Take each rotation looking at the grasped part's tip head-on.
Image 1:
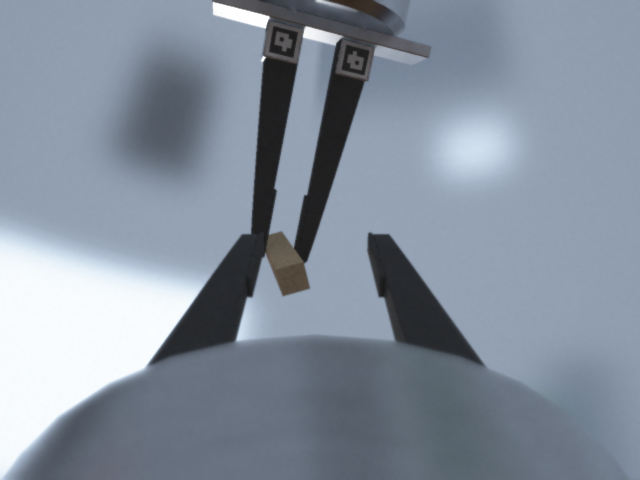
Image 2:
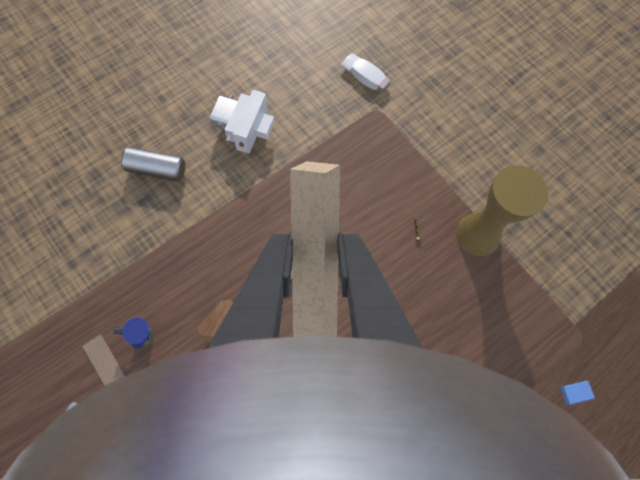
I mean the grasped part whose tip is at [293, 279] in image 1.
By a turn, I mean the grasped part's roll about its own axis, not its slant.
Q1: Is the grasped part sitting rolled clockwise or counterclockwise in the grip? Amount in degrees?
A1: 25° counterclockwise
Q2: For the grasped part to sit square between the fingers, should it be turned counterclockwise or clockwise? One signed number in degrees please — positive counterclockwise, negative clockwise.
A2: -25
